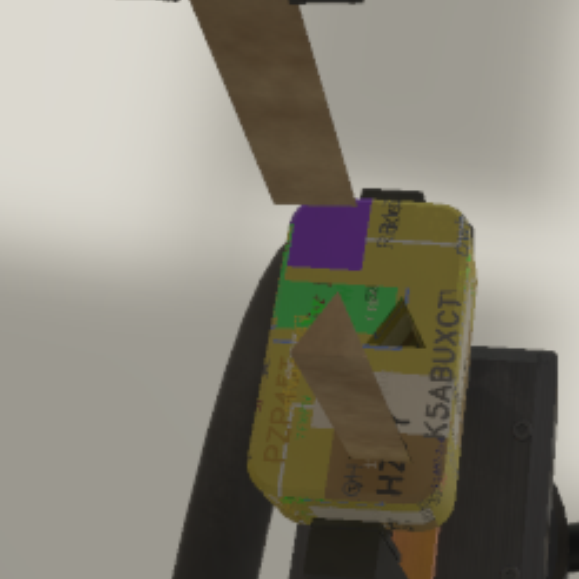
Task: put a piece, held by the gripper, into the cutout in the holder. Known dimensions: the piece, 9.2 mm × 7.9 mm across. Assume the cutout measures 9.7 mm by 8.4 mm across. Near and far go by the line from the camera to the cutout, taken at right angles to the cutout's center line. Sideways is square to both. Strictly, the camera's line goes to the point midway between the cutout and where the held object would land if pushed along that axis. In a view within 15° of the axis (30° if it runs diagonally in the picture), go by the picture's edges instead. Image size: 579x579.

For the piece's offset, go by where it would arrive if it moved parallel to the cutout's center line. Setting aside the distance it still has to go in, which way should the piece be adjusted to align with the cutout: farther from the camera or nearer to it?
Farther
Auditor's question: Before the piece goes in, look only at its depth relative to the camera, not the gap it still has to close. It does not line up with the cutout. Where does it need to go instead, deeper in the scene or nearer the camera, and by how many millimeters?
Deeper in the scene, 6 mm
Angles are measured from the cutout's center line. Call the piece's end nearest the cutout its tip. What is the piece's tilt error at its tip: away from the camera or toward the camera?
The tip is off by 2° toward the camera.
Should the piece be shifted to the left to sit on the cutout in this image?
No
